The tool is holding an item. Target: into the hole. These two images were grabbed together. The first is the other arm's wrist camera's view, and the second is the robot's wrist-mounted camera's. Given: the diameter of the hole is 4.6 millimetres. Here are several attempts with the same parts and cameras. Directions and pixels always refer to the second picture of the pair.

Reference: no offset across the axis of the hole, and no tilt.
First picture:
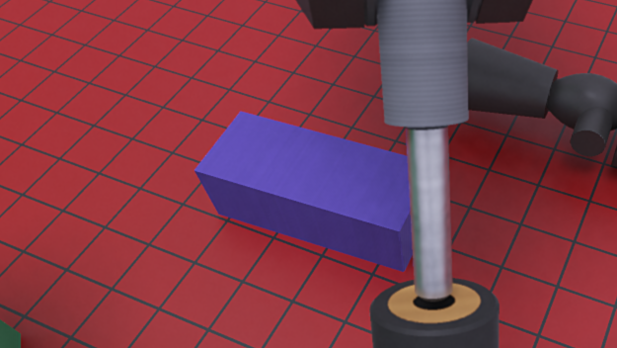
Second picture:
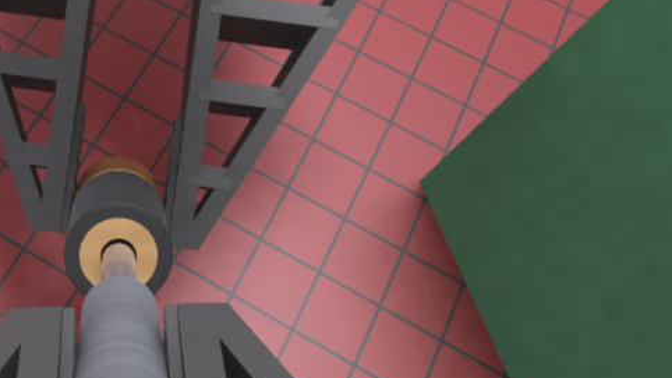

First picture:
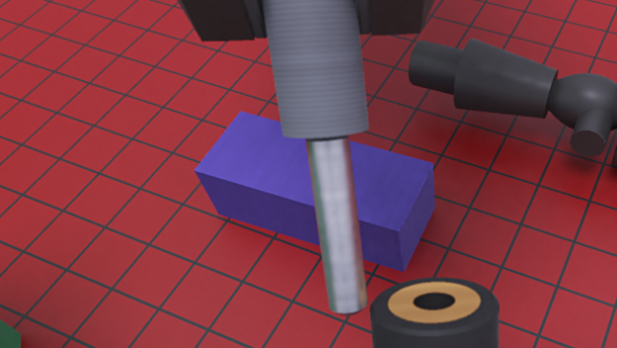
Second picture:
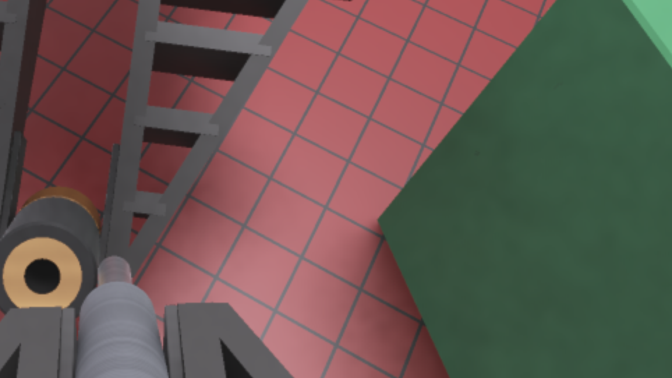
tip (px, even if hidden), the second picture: [114, 270]

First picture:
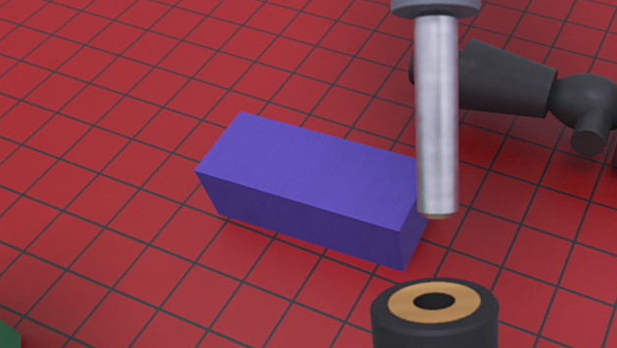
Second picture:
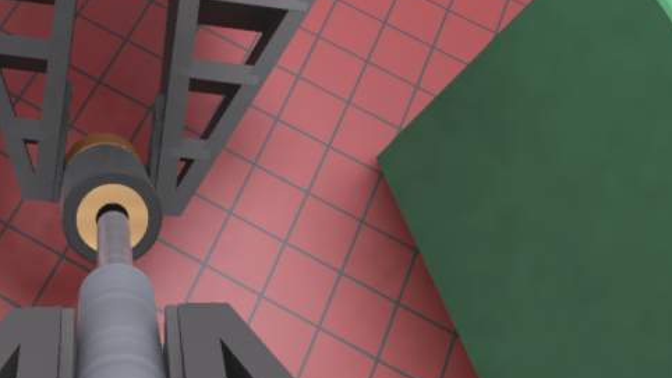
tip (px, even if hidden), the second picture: [113, 224]

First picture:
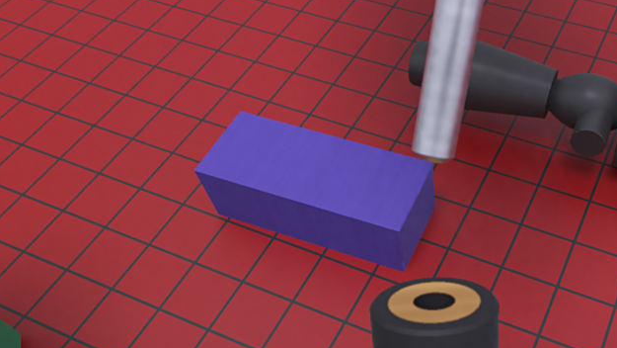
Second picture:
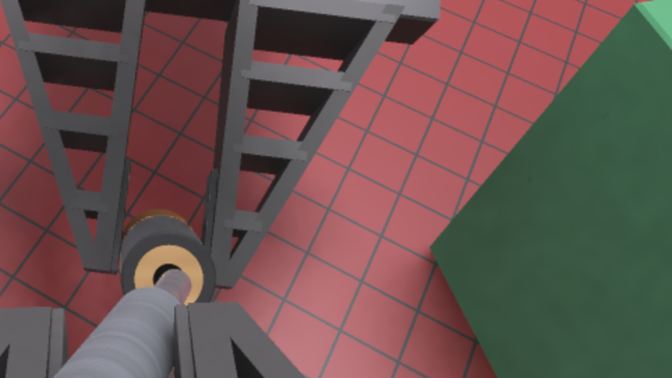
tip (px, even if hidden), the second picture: [176, 284]

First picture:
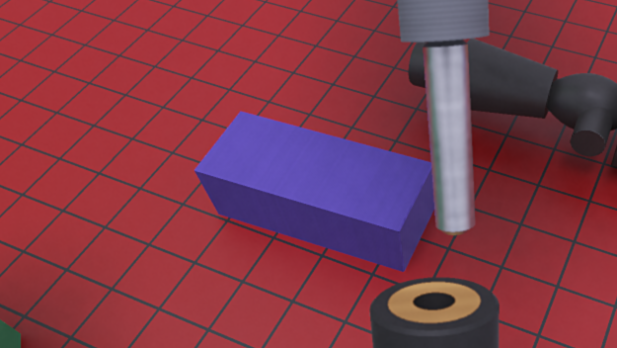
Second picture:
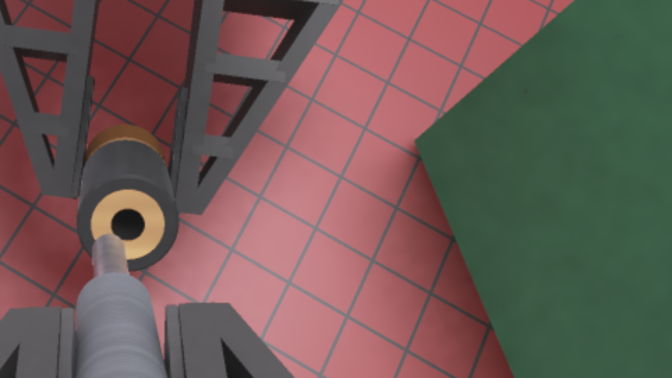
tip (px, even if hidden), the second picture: [108, 247]

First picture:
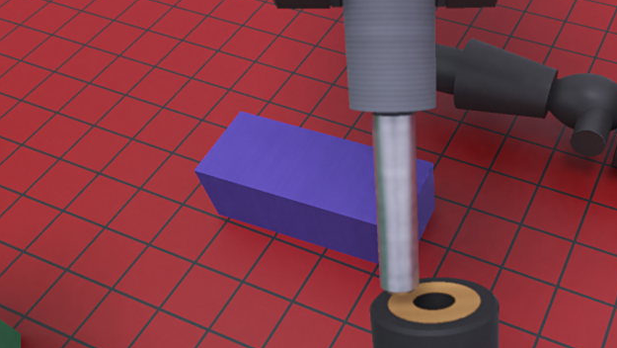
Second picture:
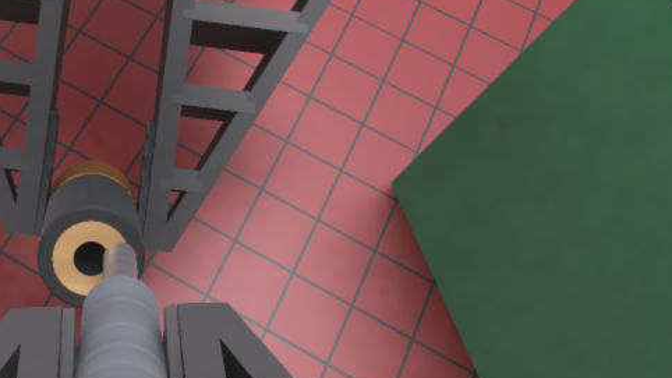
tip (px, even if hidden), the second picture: [119, 256]
